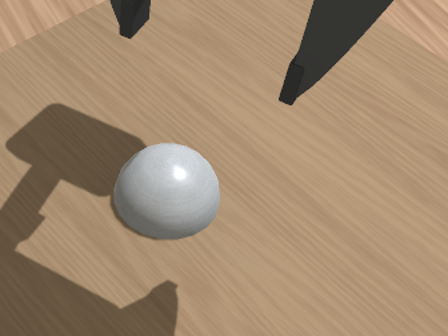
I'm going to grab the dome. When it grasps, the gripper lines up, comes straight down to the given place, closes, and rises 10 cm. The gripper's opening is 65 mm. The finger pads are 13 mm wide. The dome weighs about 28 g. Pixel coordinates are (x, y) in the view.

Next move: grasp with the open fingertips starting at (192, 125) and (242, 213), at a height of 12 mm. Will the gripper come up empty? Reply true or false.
true
